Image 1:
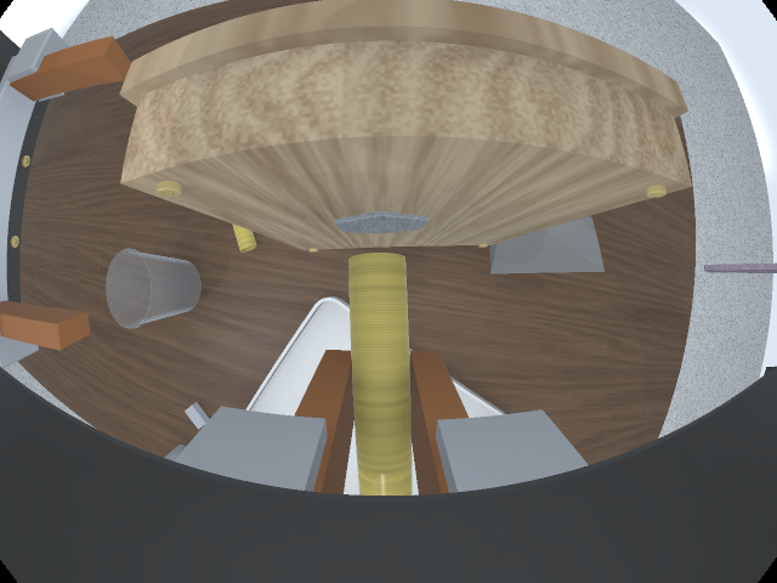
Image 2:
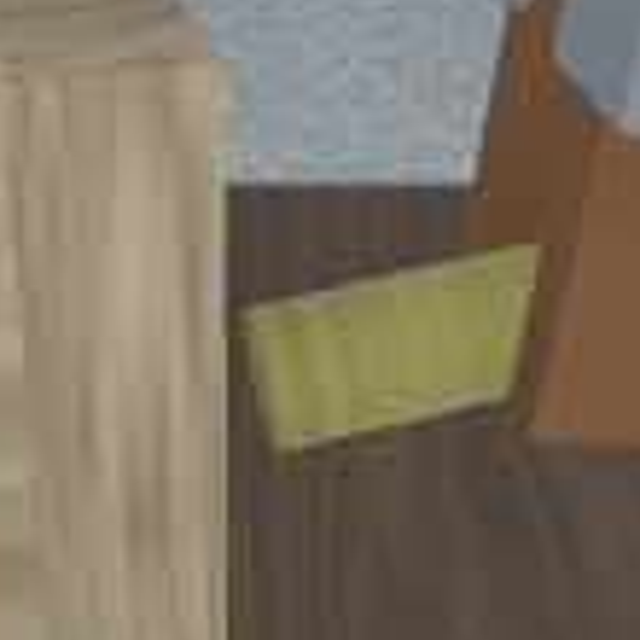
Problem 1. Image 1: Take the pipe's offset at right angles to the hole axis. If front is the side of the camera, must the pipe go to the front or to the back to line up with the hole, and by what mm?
To the back, 3 mm.
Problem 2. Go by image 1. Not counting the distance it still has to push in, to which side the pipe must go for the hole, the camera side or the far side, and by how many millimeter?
To the far side, 3 mm.
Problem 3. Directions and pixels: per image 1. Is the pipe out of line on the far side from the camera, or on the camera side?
On the camera side, 3 mm.
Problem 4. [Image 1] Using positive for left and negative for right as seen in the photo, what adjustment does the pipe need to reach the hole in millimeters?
-1 mm
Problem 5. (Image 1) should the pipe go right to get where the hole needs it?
yes
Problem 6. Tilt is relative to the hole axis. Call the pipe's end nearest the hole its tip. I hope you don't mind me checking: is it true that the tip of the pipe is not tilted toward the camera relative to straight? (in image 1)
Yes
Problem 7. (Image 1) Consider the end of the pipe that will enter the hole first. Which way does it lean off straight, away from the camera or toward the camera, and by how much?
Away from the camera, 8°
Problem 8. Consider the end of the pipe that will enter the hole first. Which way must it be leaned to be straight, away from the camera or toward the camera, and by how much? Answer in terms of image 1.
Toward the camera, 8°
